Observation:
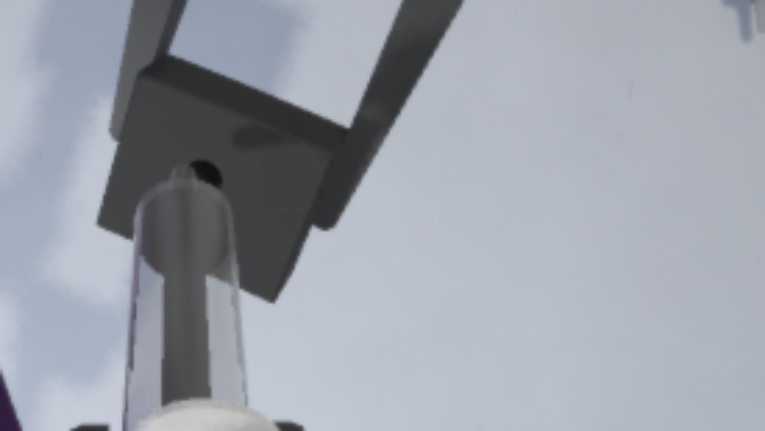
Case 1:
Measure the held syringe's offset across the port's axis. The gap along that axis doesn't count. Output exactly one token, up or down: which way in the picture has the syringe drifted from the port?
up

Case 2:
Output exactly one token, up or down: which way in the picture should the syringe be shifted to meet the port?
down

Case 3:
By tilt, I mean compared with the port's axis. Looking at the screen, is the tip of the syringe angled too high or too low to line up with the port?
Too high

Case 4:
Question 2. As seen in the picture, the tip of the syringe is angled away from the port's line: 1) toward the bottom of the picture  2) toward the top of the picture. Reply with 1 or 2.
2

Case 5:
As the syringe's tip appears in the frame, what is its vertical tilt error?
Tip tilted up

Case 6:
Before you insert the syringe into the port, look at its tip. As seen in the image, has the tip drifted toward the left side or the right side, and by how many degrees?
The left side, 20 degrees
